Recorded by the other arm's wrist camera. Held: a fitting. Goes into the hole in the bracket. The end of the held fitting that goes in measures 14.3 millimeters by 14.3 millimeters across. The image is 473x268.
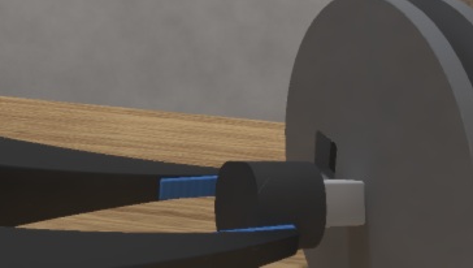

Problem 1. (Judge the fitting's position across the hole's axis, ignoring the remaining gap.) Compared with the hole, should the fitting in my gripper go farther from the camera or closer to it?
It should go farther from the camera.

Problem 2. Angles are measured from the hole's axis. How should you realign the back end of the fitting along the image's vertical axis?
Tilt it down

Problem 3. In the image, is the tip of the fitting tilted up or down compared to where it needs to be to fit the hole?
down

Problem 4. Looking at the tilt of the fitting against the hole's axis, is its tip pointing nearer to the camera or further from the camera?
Further

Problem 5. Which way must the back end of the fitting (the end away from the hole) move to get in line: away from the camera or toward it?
Away from the camera

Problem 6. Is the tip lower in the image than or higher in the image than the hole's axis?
Lower

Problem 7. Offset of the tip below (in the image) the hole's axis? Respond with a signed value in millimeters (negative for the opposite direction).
16.3

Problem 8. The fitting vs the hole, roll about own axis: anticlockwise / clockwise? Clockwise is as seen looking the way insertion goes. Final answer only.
Anticlockwise

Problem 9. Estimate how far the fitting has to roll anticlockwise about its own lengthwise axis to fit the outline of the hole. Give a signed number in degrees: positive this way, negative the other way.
-21

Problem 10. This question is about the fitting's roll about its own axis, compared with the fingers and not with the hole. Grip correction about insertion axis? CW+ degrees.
+21°

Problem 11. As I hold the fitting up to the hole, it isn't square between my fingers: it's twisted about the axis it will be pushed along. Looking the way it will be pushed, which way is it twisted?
Counterclockwise

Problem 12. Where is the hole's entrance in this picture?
[324, 158]

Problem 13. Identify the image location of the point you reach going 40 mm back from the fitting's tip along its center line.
[248, 204]

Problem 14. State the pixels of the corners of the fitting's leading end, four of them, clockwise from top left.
[343, 180], [364, 182], [365, 224], [344, 220]

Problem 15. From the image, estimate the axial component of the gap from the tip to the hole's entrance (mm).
1.0 mm

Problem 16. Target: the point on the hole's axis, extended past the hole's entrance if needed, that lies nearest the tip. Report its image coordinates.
[322, 158]

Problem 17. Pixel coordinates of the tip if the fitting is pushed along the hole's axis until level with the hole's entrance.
[356, 201]
